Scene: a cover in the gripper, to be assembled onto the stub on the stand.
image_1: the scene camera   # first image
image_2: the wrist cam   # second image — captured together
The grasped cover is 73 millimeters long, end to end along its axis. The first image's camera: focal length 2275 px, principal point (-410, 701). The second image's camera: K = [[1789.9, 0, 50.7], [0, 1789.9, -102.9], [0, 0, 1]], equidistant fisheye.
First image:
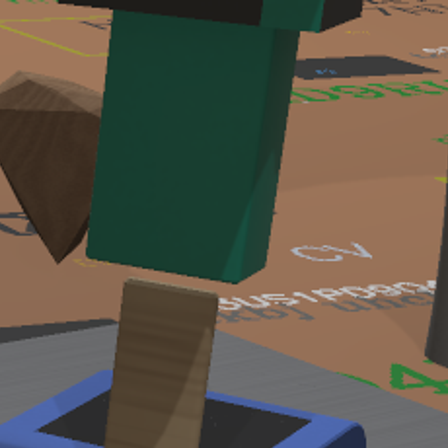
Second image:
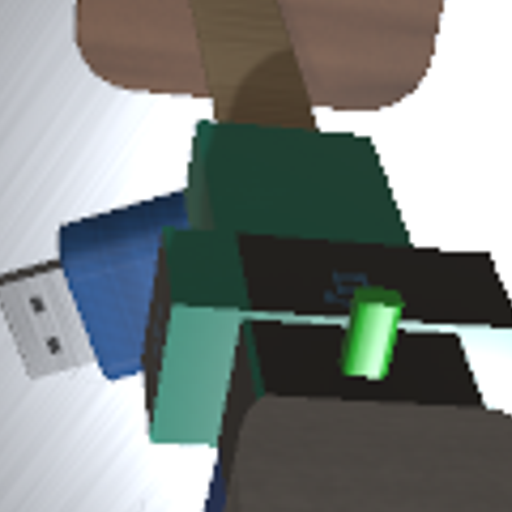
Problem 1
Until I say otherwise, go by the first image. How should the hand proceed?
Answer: It's lined up and straight, so guide it straight on.
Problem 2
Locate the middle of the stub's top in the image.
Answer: (171, 284)
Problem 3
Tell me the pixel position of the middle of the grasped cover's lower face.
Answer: (174, 263)
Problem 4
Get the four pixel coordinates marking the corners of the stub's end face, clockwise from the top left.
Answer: (122, 278), (129, 275), (221, 291), (215, 294)
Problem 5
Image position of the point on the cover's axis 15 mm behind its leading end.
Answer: (196, 91)
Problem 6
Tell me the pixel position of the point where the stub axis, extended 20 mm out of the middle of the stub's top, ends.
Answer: (201, 53)
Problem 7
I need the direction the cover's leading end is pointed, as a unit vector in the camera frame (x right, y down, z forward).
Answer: [-0.02, 0.90, 0.44]
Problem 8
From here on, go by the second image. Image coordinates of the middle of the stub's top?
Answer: (275, 154)
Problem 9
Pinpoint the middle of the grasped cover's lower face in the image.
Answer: (278, 165)
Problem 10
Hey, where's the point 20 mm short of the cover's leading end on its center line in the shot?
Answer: (312, 293)
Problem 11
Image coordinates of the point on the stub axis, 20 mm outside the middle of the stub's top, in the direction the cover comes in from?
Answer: (308, 280)
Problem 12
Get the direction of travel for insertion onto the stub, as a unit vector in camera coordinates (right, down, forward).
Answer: [0.00, -0.31, 0.95]
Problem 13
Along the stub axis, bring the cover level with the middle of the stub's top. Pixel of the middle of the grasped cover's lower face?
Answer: (275, 154)
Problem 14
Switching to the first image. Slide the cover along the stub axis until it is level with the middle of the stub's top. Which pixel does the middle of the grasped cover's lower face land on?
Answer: (171, 284)
